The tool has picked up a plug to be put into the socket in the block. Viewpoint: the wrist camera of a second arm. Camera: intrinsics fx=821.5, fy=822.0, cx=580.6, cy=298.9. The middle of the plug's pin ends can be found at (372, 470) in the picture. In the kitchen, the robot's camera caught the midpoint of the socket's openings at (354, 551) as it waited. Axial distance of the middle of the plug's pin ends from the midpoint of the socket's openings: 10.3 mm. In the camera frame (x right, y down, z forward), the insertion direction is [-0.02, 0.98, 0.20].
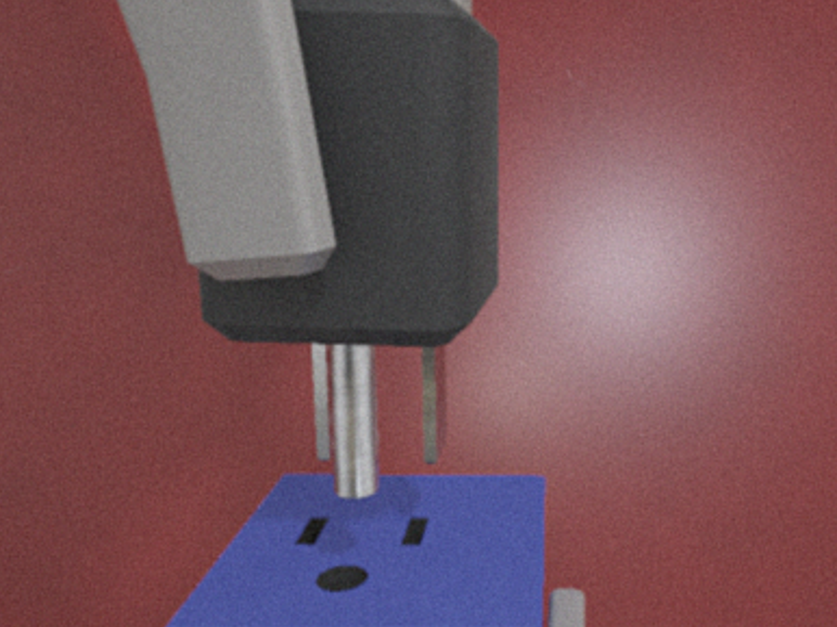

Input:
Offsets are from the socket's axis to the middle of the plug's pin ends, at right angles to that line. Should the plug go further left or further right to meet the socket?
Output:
left
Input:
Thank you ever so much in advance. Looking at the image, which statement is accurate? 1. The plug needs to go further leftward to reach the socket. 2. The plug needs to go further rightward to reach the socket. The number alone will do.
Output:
1
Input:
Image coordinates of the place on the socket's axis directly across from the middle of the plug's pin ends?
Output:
(351, 470)
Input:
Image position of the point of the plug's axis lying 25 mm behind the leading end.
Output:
(365, 257)
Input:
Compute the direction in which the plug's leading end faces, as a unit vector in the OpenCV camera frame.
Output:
[-0.02, 0.98, 0.20]
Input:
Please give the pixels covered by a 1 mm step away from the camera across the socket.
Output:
4.1
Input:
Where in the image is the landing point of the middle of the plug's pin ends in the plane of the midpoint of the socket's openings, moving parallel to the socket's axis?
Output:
(375, 551)
